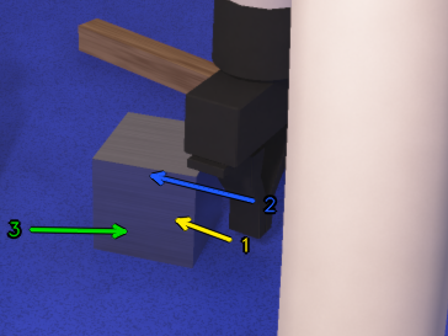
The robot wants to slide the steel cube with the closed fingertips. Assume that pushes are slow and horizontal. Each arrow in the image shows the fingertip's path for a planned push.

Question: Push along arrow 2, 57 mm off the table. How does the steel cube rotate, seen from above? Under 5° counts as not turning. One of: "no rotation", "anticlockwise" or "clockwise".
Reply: clockwise
